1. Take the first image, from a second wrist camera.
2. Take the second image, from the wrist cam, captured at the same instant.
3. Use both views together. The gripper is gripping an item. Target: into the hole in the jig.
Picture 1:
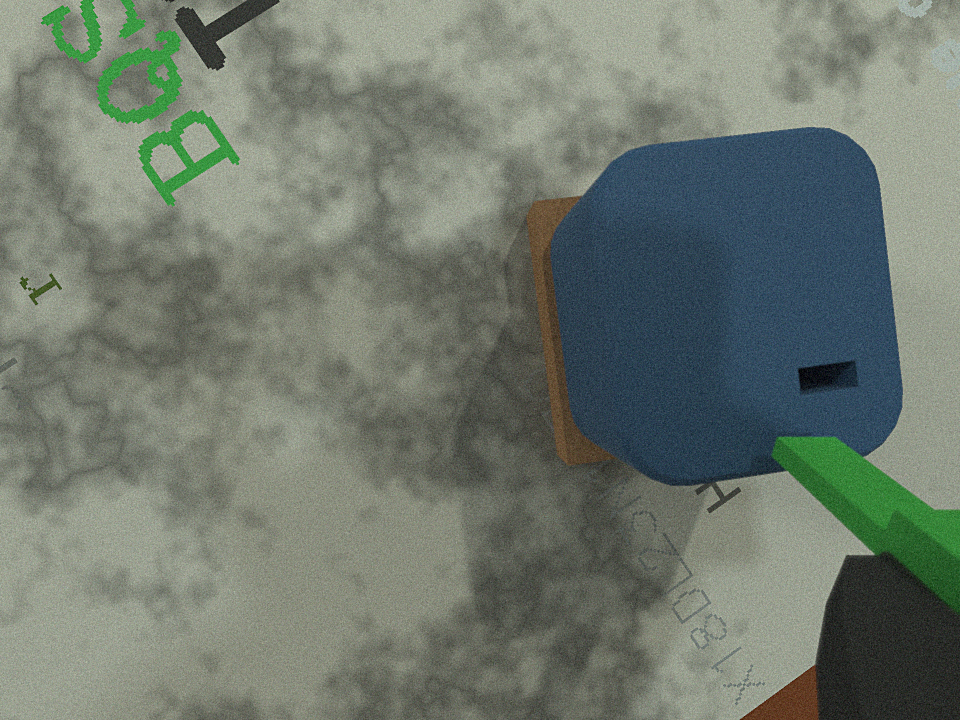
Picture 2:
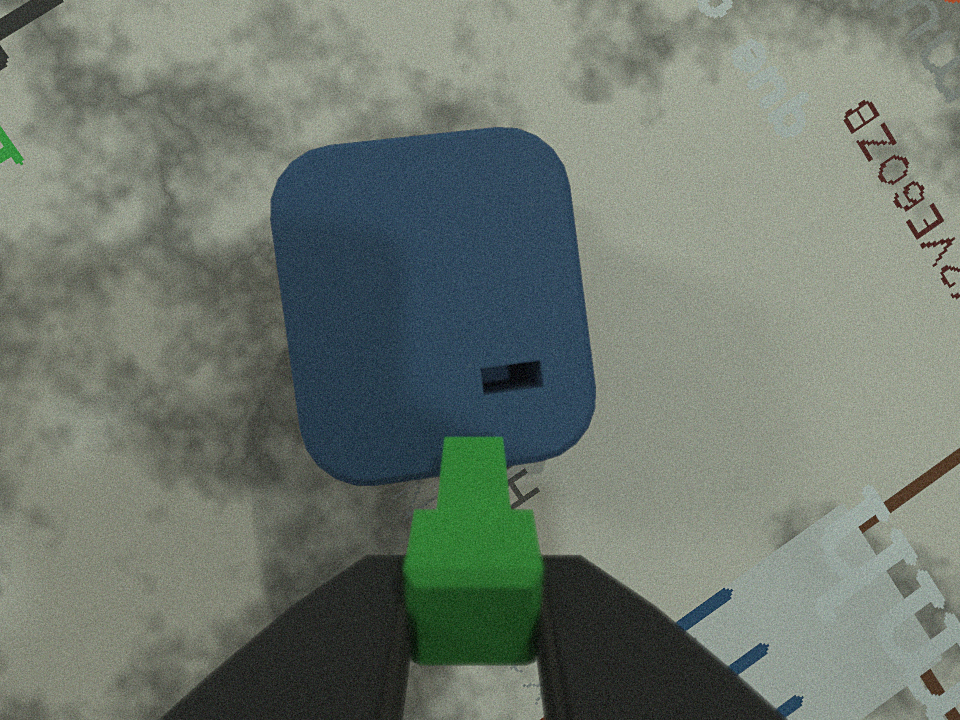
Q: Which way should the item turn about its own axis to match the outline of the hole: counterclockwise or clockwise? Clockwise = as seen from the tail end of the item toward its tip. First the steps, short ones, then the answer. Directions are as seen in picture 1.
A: Across its tip, its midline runs from x=798, y=455 to x=805, y=436
Matched to the hole, that would run from x=800, y=455 to x=803, y=436
So it's rolled about 7° clockwise
=> Counterclockwise
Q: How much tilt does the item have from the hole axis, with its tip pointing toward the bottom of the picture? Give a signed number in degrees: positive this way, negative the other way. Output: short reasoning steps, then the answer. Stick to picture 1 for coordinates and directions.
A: Tip at x=802, y=445
20 mm back along its center line: x=928, y=551
If it were straight, that would be at x=954, y=485
The difference has a component of 71.2 px toward the bottom of the picture
At about 9.52 px/mm, that's 71.2 / 9.52 = 7.5 mm
Its tail end leans asin(7.5 / 20) = 22° that way, so its tip points toward the top of the picture
=> -22
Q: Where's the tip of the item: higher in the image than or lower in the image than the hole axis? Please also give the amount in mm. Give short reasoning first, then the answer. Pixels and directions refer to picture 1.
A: Tip at x=802, y=445, hole at x=828, y=377
Gap along the axis ≈ 2.4 mm
Pushed straight in, it lands at x=789, y=442
Its miss has a component of 70.3 px toward the bottom of the picture
Scale that way ≈ 6.52 px/mm
Offset = 70.3 / 6.52 = 10.8 mm
=> Lower, 10.8 mm
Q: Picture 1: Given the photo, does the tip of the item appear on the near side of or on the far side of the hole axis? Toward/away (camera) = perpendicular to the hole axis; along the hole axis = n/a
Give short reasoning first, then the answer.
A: Tip at x=802, y=445, hole at x=828, y=377
Gap along the axis ≈ 2.4 mm
Pushed straight in, it lands at x=789, y=442
Its miss has a component of 27.4 px to the near side
Scale that way ≈ 6.24 px/mm
Offset = 27.4 / 6.24 = 4.4 mm
=> Near side
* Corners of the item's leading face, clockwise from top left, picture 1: x=776, y=436, x=834, y=436, x=827, y=455, x=770, y=455
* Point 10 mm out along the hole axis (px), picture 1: x=892, y=381
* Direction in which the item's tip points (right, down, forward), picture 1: [0.00, -0.38, 0.92]
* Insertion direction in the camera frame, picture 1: [-0.05, -0.01, 1.00]
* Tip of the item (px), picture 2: x=473, y=445
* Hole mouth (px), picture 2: x=512, y=377
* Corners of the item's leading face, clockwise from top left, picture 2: x=444, y=436, x=502, y=436, x=502, y=455, x=445, y=455
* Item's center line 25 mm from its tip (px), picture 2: x=473, y=591
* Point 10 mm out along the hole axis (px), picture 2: x=522, y=381
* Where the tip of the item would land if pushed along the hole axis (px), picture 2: x=472, y=442
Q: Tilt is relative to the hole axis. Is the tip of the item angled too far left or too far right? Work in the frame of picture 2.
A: Too far right
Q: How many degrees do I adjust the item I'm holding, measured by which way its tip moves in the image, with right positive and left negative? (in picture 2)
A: -3°
